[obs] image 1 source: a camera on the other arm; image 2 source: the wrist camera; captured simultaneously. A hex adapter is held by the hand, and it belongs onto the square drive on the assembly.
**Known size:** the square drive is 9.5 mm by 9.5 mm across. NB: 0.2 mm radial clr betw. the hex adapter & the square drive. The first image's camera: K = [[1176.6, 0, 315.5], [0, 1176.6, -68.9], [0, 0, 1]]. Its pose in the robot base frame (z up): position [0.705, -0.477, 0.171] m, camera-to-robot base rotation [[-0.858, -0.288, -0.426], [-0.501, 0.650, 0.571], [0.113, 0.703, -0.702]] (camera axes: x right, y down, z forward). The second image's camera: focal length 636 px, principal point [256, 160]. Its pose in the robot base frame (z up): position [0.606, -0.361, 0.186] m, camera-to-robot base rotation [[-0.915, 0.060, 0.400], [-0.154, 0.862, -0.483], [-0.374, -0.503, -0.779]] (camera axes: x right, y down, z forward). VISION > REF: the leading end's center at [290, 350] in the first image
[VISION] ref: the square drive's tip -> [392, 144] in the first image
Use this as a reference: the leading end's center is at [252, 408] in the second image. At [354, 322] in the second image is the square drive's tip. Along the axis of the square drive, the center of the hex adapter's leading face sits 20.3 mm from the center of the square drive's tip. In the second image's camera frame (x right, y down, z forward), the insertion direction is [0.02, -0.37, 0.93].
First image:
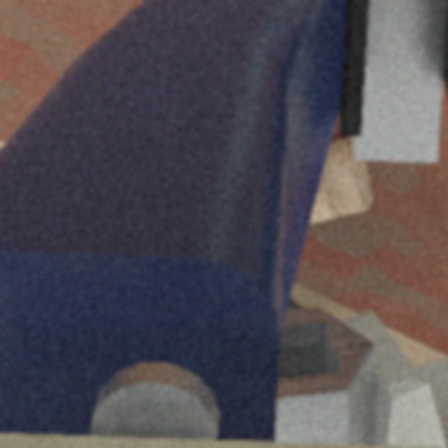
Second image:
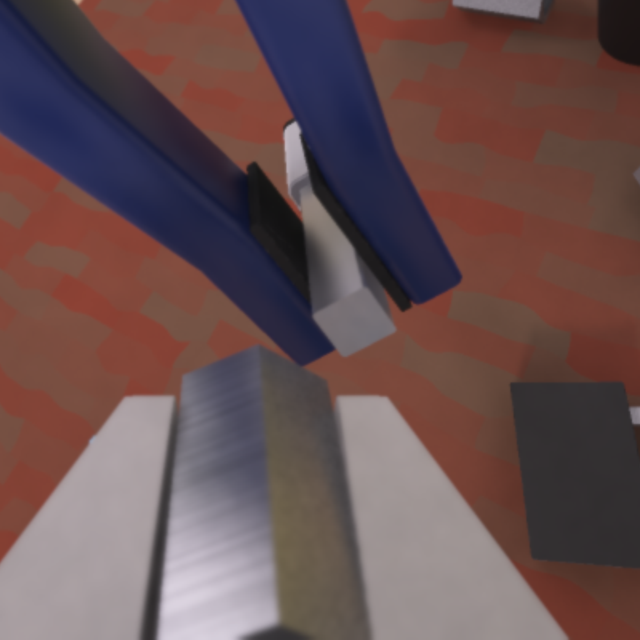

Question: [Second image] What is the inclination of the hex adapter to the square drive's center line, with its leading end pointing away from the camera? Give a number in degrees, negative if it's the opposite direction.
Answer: -1

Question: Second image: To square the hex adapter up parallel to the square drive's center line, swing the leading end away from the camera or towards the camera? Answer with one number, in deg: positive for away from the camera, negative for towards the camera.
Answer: 1

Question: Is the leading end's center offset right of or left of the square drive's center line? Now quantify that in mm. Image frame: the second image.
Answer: left, 14.6 mm

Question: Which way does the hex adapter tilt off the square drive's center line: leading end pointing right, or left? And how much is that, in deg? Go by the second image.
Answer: left, 3 degrees

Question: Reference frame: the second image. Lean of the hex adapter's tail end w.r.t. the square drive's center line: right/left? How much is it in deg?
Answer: right, 3 degrees

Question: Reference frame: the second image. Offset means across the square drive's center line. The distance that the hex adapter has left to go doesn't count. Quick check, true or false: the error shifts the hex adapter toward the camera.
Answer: True

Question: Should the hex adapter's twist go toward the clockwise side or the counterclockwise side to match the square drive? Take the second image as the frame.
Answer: counterclockwise

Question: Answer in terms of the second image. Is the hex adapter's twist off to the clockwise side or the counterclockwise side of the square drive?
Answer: clockwise
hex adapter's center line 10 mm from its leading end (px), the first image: [290, 429]
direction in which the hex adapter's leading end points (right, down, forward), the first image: [0.00, -0.97, -0.24]
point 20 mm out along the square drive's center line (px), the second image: [375, 423]
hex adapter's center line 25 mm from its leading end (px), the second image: [262, 629]
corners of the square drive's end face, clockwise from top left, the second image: [311, 315], [366, 285], [397, 330], [343, 358]
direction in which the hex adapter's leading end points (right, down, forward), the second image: [-0.04, -0.38, 0.92]
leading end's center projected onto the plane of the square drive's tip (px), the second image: [255, 308]
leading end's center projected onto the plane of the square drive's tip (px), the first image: [296, 178]
